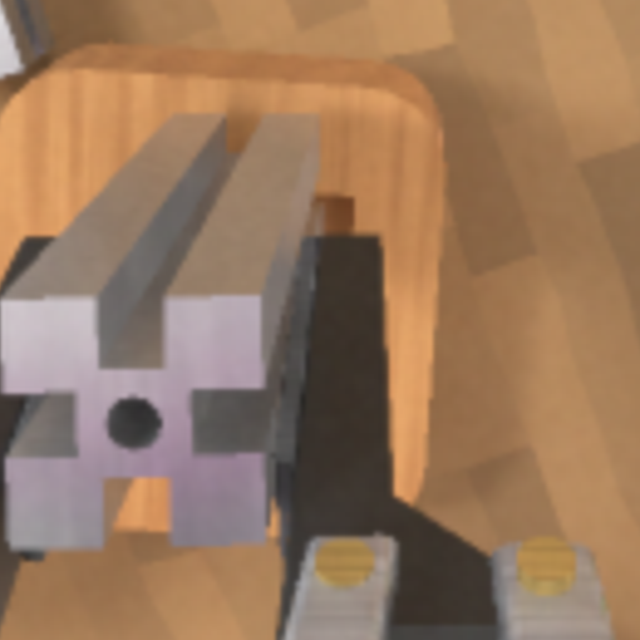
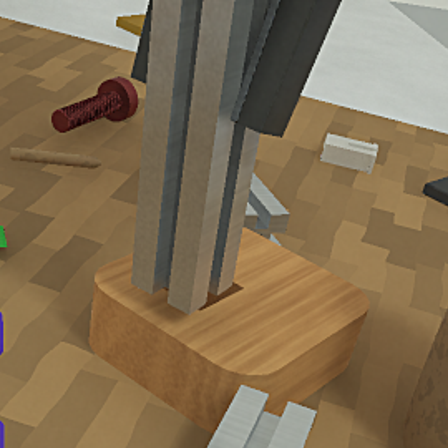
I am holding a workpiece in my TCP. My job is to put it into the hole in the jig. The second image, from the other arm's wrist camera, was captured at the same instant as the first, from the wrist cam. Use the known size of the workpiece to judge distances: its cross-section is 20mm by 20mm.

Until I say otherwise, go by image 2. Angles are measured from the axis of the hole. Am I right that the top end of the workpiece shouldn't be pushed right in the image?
No
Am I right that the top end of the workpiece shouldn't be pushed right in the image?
No
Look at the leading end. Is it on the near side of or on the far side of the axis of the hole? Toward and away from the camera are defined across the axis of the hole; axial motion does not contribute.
Near side
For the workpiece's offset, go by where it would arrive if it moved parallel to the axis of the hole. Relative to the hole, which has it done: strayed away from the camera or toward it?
toward
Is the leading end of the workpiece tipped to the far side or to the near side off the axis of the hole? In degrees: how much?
Far side, 2.6°
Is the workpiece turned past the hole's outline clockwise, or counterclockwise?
counterclockwise
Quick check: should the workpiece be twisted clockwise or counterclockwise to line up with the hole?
clockwise
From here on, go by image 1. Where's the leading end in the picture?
[247, 185]
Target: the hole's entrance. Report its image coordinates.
[278, 262]
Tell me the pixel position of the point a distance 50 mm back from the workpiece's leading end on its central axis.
[201, 282]
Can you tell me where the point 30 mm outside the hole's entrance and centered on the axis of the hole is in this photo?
[257, 337]
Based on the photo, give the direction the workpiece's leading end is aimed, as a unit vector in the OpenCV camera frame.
[-0.03, -0.11, 0.99]
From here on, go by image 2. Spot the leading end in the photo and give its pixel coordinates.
[182, 284]
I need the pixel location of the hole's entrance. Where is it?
[196, 283]
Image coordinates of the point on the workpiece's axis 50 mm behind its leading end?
[206, 101]
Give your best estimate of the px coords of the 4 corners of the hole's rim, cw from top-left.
[146, 278], [192, 258], [244, 288], [200, 310]
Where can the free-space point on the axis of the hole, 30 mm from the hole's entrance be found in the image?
[214, 186]
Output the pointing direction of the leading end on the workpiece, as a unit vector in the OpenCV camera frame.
[-0.11, 0.73, 0.68]
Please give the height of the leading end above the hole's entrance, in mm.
6.3 mm
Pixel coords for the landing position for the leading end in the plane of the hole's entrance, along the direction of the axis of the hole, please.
[178, 303]
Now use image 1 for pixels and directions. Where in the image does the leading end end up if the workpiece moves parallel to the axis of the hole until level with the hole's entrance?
[252, 173]
